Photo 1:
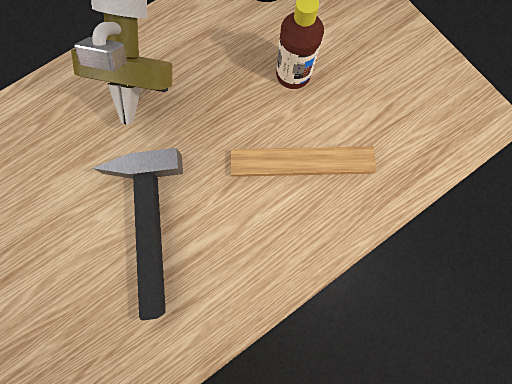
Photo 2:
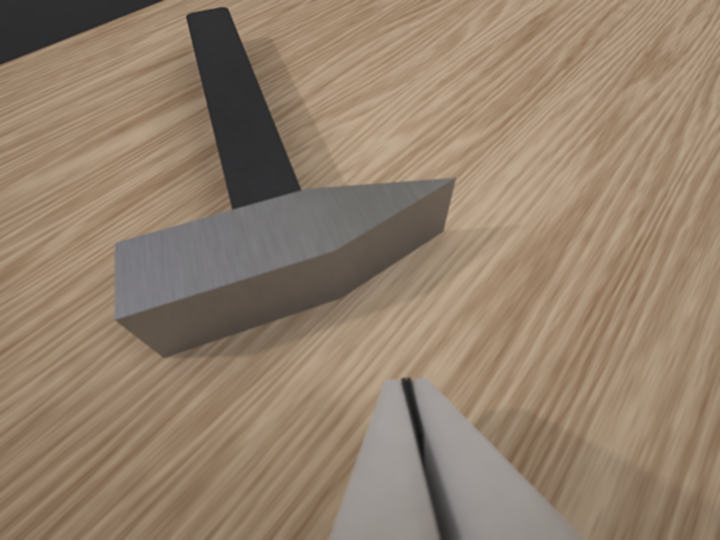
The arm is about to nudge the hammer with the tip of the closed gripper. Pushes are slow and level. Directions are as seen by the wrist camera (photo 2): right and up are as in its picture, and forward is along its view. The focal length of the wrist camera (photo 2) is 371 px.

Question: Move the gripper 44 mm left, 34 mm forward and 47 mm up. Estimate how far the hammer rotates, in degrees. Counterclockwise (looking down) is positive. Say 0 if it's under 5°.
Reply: 0
